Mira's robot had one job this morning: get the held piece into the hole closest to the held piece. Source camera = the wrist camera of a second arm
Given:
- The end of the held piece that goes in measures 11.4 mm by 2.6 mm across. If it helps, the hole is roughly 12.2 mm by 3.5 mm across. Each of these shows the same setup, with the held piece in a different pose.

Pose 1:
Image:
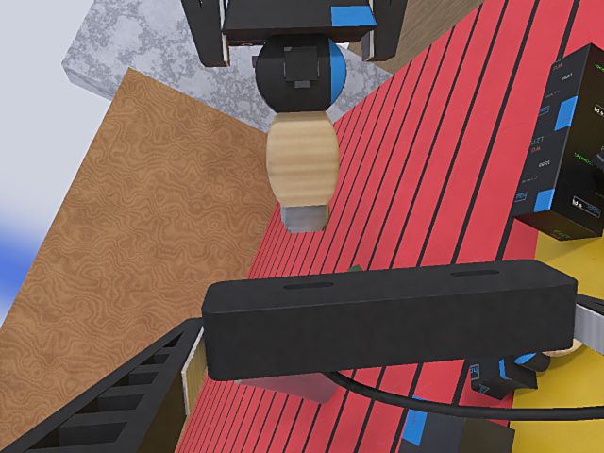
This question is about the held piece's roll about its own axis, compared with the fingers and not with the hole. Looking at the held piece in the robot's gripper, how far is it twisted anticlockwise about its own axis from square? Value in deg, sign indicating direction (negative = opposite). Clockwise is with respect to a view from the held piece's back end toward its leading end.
0
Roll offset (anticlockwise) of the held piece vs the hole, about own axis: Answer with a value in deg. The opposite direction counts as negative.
0
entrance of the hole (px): (308, 285)
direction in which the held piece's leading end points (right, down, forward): [0.04, 0.98, 0.21]

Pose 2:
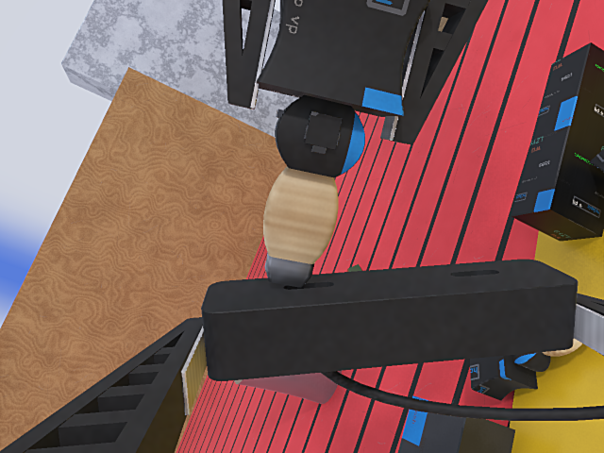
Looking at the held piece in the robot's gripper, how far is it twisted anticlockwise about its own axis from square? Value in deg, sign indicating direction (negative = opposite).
0
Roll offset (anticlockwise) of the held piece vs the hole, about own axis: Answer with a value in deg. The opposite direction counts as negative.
0
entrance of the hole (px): (308, 285)
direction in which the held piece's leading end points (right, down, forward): [-0.21, 0.96, 0.19]
